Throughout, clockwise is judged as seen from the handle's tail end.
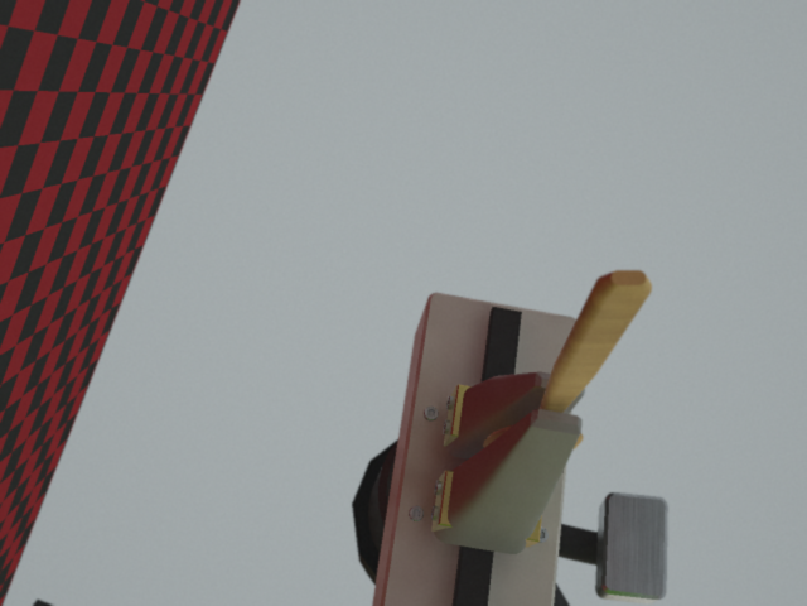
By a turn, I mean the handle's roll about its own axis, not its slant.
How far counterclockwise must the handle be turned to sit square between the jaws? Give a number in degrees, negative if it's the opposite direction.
9

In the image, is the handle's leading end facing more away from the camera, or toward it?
toward
